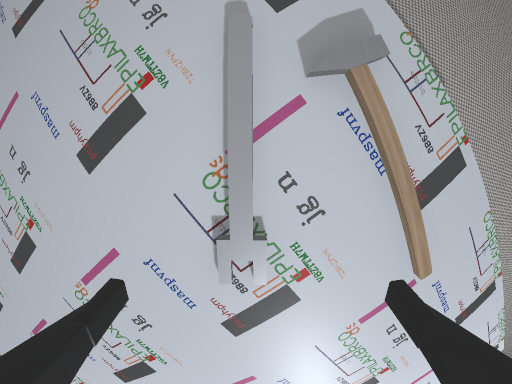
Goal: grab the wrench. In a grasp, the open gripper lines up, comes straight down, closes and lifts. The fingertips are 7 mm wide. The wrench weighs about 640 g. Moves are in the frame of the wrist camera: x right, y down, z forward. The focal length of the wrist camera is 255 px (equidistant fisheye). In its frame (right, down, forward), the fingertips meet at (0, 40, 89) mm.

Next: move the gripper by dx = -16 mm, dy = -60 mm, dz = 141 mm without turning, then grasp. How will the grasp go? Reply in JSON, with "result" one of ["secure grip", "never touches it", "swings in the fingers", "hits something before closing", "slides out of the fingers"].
{"result": "secure grip"}

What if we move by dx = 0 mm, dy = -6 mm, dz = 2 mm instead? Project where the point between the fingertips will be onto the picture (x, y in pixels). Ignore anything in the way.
(256, 282)

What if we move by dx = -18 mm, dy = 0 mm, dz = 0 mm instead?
(209, 298)

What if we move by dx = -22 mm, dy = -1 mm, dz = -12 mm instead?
(190, 309)

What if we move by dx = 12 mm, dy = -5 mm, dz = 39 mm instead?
(278, 260)

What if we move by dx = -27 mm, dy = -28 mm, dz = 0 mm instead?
(182, 224)

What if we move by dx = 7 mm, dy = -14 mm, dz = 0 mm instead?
(274, 263)
